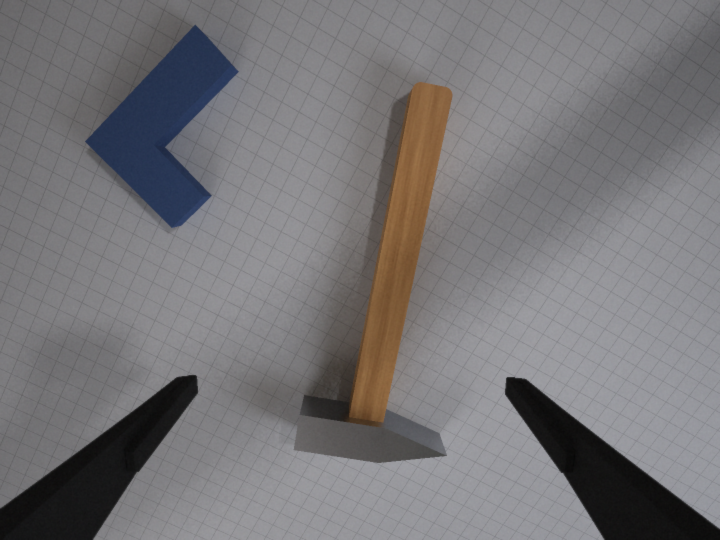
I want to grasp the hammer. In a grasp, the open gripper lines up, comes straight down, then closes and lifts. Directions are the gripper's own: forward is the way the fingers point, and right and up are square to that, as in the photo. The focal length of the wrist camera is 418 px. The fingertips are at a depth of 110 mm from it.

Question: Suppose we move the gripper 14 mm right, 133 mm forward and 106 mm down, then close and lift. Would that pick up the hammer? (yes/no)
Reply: no

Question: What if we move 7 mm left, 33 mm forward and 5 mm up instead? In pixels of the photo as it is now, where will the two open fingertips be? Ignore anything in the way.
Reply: [212, 323] and [452, 325]

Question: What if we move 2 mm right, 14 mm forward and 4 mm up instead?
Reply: [223, 349] and [498, 351]
